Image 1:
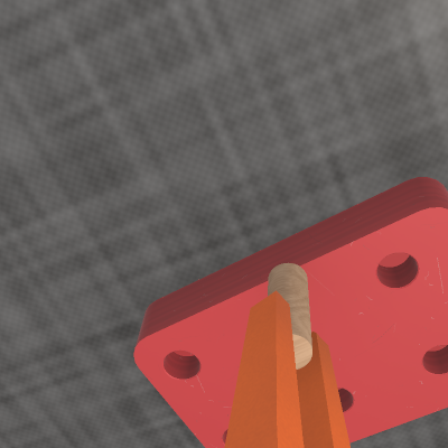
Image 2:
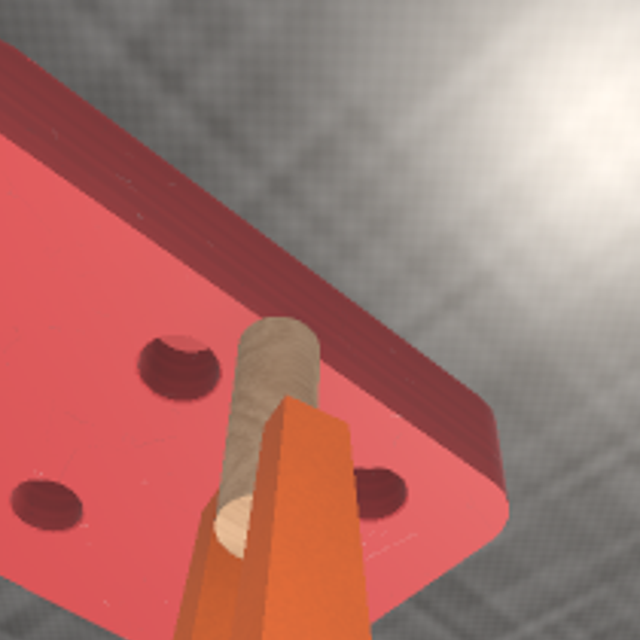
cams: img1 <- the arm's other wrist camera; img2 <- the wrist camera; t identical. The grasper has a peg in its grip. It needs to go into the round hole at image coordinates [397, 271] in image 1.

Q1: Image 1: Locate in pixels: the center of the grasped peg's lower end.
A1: (287, 280)

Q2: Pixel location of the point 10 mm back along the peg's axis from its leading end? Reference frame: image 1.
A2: (288, 298)

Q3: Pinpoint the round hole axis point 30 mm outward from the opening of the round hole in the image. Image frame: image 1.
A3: (415, 331)

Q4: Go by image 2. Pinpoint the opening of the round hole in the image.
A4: (369, 494)

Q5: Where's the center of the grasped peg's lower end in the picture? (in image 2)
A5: (279, 350)

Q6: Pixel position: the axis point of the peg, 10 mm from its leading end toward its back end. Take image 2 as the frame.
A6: (275, 395)

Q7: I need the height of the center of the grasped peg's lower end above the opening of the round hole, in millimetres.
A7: 1.3 mm

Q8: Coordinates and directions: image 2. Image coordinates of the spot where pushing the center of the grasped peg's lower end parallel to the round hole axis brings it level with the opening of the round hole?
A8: (279, 345)

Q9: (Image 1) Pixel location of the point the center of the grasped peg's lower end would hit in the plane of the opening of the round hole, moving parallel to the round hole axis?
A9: (287, 277)

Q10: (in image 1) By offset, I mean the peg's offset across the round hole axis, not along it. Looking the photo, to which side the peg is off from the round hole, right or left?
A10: Left

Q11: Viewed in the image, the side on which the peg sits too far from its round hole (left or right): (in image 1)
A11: Left

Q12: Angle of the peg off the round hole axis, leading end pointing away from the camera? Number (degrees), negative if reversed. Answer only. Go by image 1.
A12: 0
